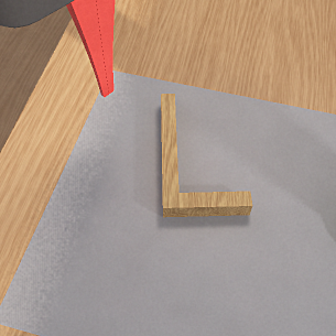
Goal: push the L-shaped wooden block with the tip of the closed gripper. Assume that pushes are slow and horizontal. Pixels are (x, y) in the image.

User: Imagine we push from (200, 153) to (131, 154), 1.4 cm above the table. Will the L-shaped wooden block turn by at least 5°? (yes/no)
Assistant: yes
